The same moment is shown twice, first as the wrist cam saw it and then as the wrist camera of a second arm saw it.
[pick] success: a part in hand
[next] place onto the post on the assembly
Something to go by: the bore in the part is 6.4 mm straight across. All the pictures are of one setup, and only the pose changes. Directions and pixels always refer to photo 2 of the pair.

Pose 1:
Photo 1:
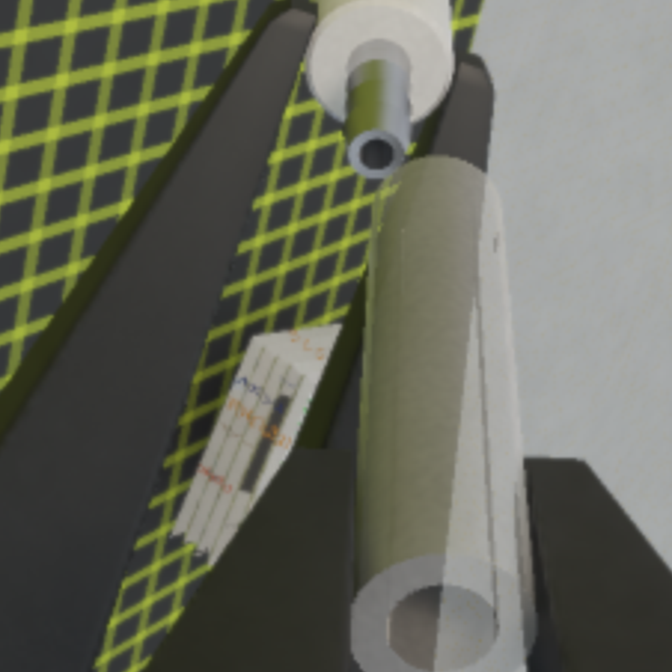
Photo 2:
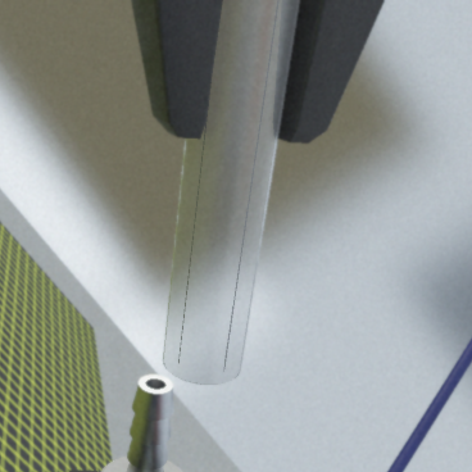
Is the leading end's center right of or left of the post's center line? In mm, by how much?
Right, 6 mm
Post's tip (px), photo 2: [155, 383]
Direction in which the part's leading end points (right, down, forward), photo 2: [-0.10, 0.90, 0.43]

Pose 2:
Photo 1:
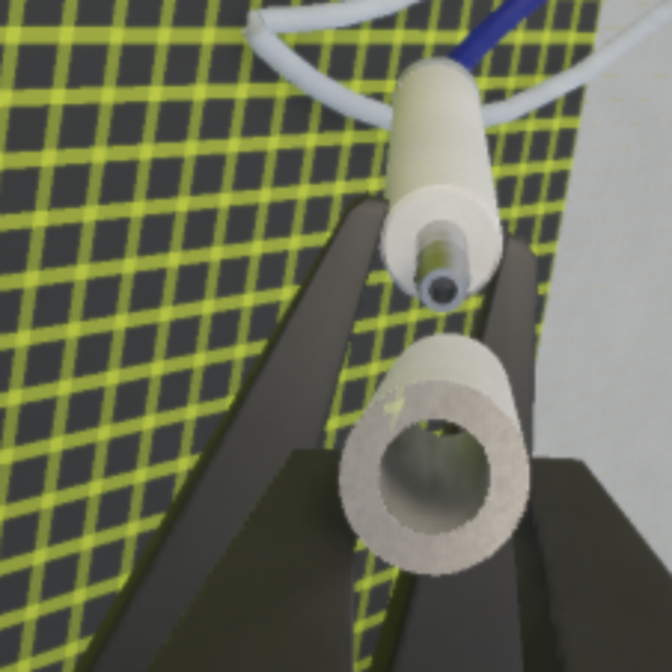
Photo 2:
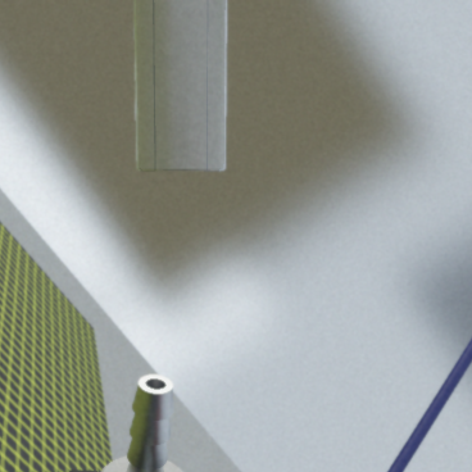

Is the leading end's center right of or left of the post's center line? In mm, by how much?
0 mm
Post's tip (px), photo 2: [155, 383]
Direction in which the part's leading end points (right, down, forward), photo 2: [0.00, 0.98, 0.20]

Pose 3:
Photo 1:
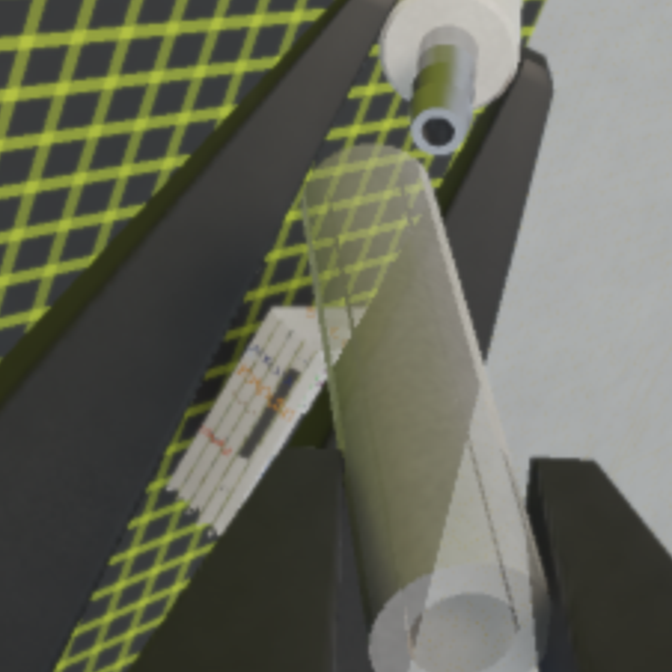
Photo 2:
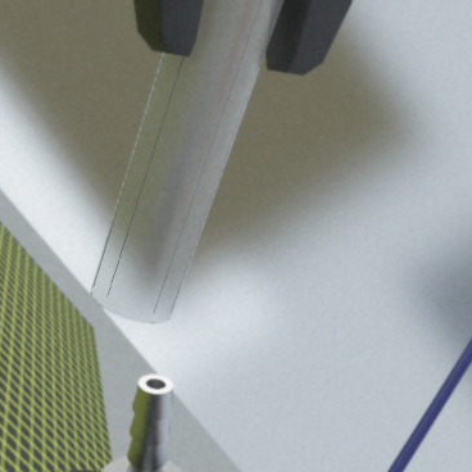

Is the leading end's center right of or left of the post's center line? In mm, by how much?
Left, 4 mm
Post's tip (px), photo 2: [155, 383]
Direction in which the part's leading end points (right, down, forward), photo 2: [-0.32, 0.88, 0.35]

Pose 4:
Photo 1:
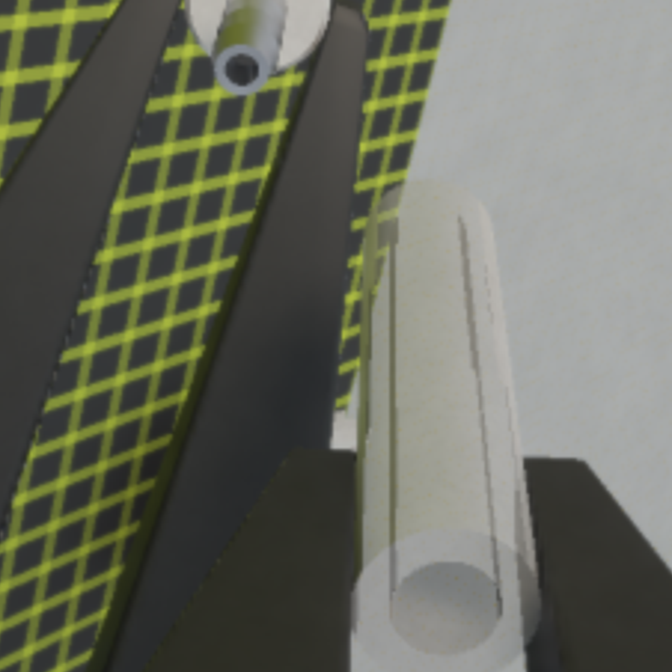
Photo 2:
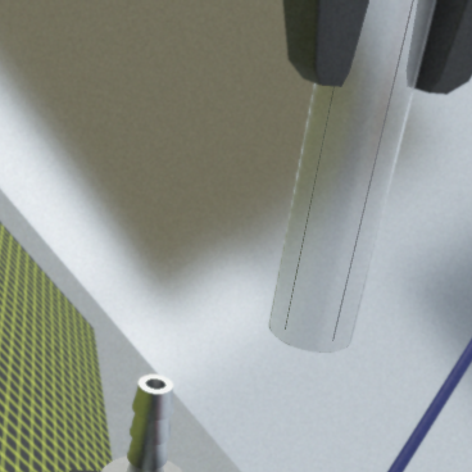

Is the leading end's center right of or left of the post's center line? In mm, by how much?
Right, 19 mm
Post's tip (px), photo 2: [155, 383]
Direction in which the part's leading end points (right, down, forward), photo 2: [-0.12, 0.89, 0.43]

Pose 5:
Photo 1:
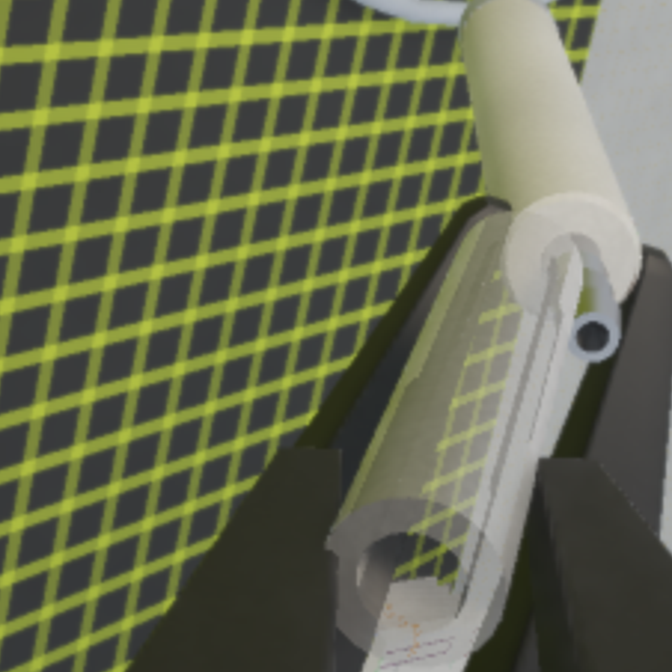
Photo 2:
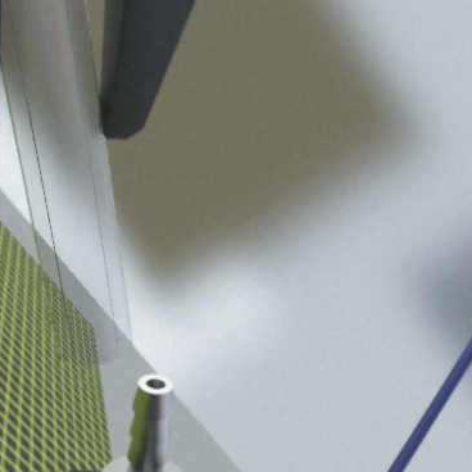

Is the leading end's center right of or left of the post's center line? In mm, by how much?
Left, 9 mm
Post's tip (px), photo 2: [155, 383]
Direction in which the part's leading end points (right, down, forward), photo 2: [0.08, 0.87, 0.49]

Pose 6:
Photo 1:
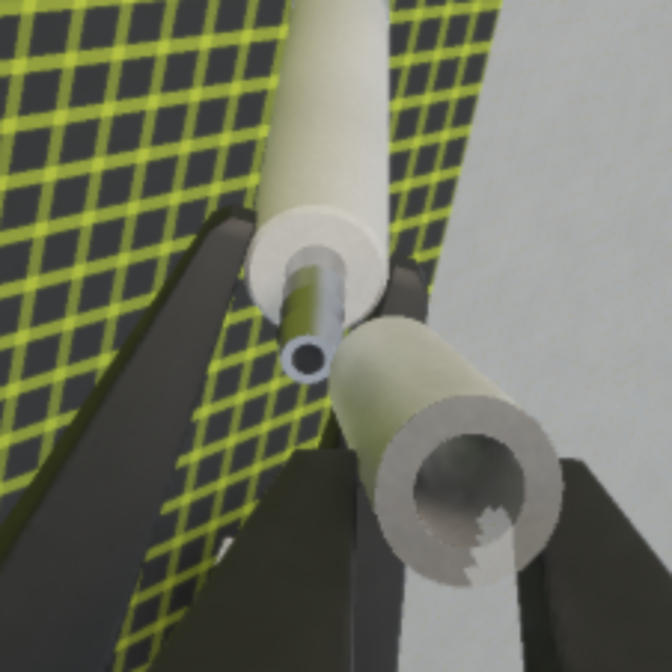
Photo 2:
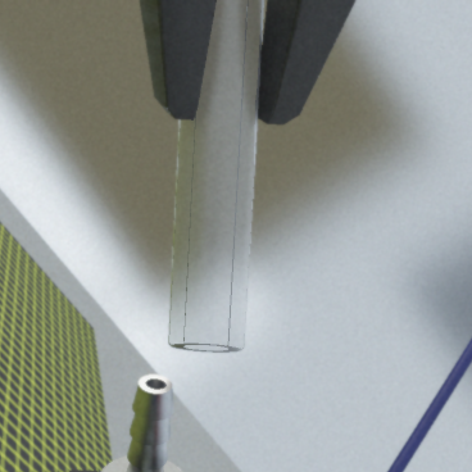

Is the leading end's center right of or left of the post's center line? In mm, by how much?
Right, 6 mm
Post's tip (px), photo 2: [155, 383]
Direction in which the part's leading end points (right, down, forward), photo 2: [-0.05, 1.00, 0.06]
